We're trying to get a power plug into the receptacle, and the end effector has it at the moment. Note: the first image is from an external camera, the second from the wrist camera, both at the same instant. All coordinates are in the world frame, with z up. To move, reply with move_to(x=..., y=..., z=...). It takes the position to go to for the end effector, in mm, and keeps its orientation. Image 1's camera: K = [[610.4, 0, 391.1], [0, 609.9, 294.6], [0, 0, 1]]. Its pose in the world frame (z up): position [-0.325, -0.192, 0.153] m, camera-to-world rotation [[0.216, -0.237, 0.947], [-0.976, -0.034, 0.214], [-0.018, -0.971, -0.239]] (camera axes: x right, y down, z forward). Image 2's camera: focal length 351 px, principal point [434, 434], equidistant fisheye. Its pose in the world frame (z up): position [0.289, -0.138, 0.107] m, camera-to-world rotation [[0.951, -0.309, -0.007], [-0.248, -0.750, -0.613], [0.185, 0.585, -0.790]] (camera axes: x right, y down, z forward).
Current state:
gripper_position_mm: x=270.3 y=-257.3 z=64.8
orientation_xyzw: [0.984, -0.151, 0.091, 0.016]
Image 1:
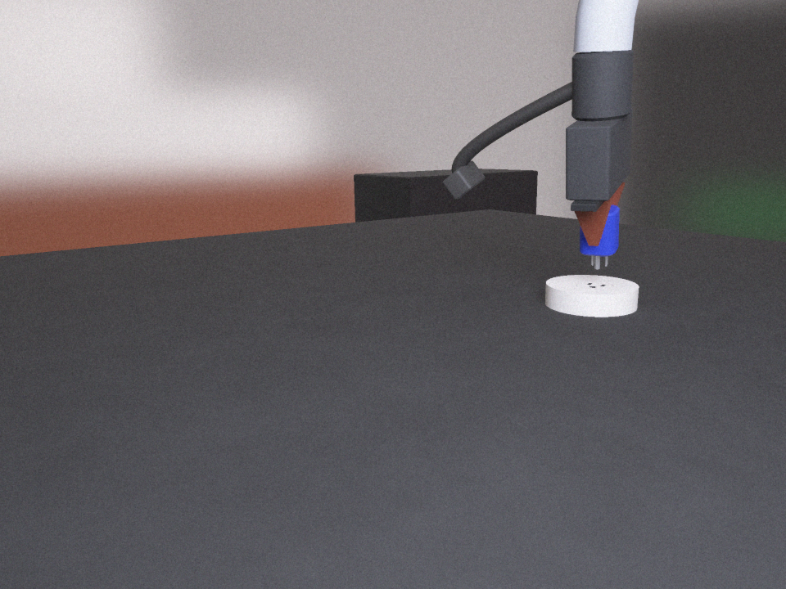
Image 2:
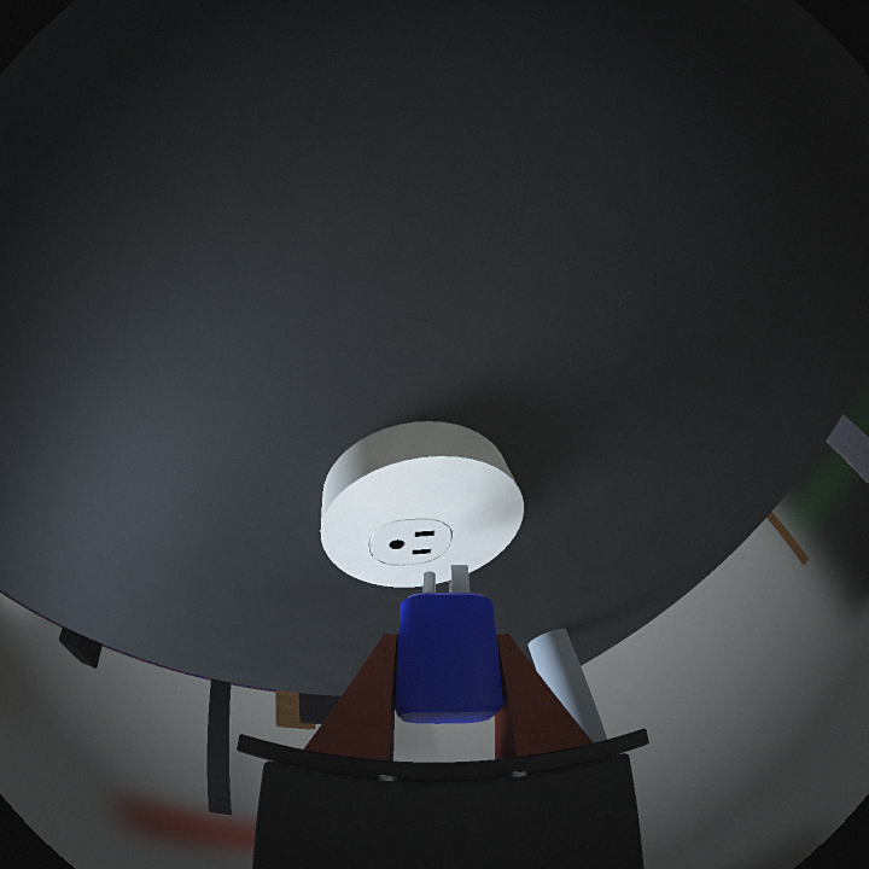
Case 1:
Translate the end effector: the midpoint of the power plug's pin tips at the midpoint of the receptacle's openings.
move_to(x=260.0, y=-253.7, z=48.4)
